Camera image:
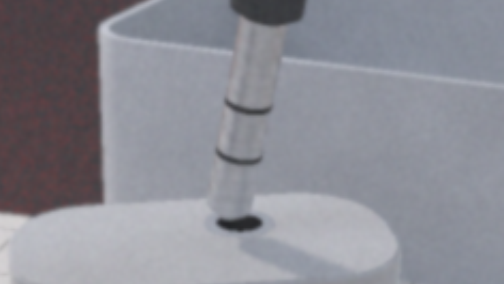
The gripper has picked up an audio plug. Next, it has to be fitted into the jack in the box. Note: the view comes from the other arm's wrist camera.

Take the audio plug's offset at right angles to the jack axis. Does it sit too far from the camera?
No.
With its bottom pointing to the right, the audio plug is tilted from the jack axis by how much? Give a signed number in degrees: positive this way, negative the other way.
-9
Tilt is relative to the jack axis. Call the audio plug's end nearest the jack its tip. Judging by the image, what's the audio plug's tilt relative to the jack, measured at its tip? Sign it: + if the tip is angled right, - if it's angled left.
-9°
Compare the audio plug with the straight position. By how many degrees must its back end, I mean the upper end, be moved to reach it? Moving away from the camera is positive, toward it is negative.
+7°
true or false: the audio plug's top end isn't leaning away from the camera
true
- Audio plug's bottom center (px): [227, 211]
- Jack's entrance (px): [239, 223]
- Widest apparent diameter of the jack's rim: 47 px
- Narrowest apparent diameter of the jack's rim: 19 px
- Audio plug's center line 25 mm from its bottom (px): [259, 45]
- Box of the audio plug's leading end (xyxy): [212, 202, 243, 219]
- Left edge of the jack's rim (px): [215, 222]
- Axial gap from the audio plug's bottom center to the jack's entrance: 3.2 mm
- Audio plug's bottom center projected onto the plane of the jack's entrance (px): [227, 232]
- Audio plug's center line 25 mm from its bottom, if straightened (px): [229, 35]
